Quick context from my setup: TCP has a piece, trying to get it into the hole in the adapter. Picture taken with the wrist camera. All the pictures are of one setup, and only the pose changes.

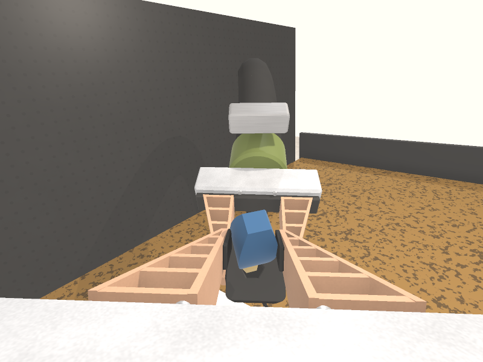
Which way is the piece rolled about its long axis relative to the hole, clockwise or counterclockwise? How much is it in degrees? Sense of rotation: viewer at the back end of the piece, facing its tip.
16° counterclockwise
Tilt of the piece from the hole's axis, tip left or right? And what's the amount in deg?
4° left
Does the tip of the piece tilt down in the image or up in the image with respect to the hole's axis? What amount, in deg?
11° down
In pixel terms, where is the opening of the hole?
(252, 267)
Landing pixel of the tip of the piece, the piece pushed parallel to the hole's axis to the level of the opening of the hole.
(249, 266)
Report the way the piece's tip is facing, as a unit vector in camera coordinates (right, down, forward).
[-0.05, 0.62, 0.78]

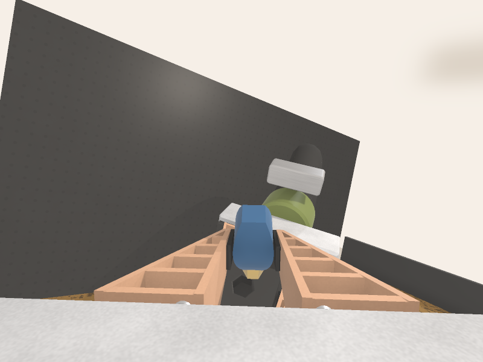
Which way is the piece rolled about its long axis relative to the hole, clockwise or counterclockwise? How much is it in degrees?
19° counterclockwise
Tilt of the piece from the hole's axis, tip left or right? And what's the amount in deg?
2° right
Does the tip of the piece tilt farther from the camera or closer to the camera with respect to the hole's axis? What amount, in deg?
0°
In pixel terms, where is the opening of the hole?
(243, 285)
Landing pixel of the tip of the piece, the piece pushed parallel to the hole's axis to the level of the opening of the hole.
(252, 283)
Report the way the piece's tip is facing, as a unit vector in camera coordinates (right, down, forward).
[0.02, 0.74, 0.67]

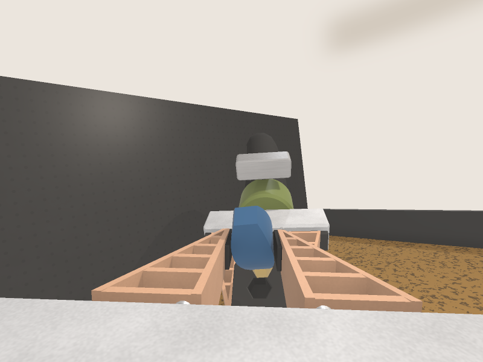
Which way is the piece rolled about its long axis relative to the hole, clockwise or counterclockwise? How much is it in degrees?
0°
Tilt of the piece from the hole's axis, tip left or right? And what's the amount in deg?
6° right
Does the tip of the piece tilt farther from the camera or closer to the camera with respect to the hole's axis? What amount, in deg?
1° farther
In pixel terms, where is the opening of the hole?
(259, 287)
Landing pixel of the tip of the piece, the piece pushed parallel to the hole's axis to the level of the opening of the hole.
(263, 277)
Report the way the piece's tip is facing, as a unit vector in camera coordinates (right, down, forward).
[0.20, 0.71, 0.68]

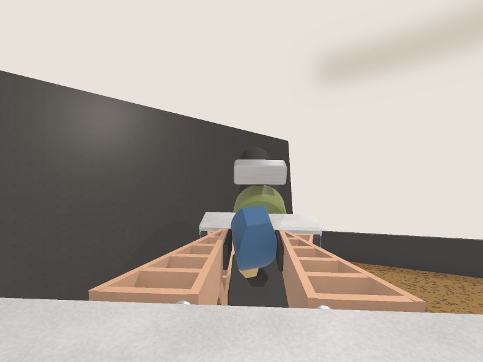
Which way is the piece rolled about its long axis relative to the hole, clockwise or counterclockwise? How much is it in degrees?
15° counterclockwise
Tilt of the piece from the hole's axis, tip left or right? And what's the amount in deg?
4° left
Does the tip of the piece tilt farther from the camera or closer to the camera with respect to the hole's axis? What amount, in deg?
6° farther
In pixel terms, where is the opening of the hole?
(257, 276)
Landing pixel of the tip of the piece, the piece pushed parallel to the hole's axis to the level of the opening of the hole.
(249, 278)
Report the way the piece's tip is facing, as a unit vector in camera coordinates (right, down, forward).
[-0.05, 0.72, 0.69]
